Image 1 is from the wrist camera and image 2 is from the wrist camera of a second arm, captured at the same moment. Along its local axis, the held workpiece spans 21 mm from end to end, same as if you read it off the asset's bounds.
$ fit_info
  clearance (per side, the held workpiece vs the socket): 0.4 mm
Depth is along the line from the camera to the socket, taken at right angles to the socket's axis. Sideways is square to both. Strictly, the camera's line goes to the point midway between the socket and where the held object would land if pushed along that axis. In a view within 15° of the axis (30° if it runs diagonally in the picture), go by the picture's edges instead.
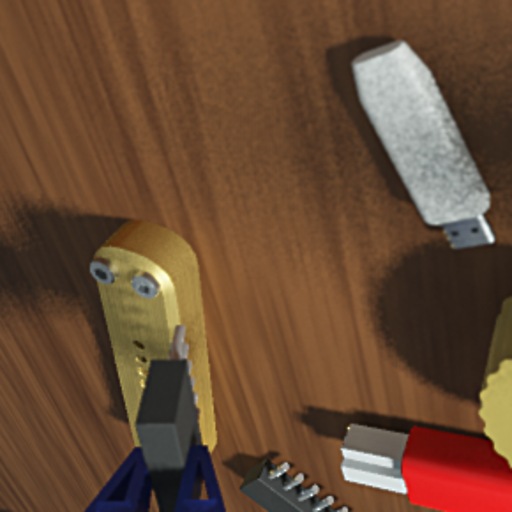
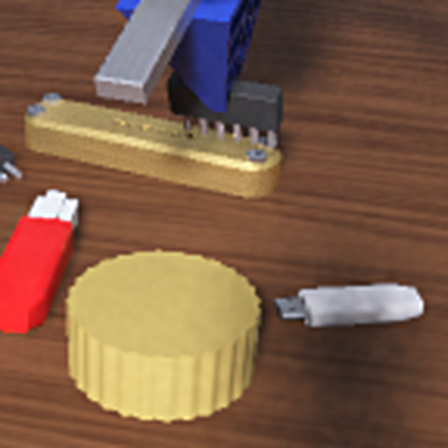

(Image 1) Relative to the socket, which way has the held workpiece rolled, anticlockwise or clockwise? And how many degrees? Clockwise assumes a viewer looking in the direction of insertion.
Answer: Anticlockwise, 2 deg
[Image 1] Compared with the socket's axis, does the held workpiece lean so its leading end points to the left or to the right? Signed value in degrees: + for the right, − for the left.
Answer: -20
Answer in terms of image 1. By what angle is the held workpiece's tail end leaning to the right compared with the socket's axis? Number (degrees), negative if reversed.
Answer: 20
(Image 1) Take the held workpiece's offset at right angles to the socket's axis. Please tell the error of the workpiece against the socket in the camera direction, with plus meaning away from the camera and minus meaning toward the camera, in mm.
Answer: -40.6 mm
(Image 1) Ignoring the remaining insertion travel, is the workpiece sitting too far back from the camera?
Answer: No.
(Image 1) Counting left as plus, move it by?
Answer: 6.7 mm
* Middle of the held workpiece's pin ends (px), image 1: x=188, y=371
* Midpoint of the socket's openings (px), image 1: x=145, y=379
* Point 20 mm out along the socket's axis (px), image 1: x=93, y=452
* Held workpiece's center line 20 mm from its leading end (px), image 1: x=168, y=476
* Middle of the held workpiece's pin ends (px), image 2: x=229, y=137
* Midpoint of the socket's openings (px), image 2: x=153, y=128
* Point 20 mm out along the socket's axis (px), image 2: x=155, y=70
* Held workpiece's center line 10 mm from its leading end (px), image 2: x=226, y=112
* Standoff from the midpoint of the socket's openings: 14.0 mm
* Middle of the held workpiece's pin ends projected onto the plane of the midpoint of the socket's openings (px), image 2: x=226, y=180
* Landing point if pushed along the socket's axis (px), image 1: x=223, y=317
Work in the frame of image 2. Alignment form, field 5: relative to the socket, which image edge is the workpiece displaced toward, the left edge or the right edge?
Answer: Right edge
